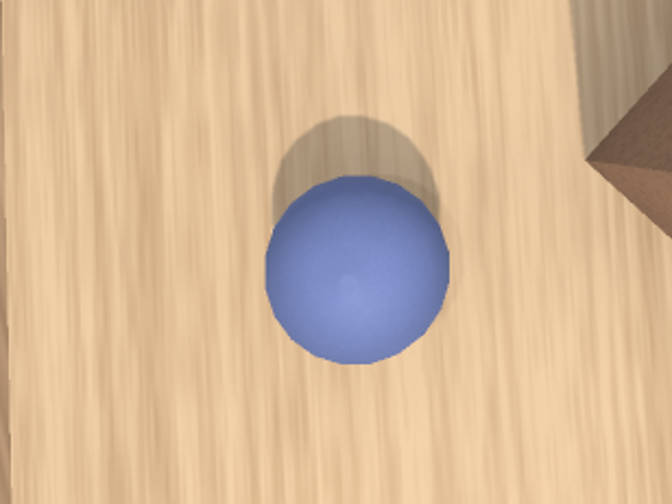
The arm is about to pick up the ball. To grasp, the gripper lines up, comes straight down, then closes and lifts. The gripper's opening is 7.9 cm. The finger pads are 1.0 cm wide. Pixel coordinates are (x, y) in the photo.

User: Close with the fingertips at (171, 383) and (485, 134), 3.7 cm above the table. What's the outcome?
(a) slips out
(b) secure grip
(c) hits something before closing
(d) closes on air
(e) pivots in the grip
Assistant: a
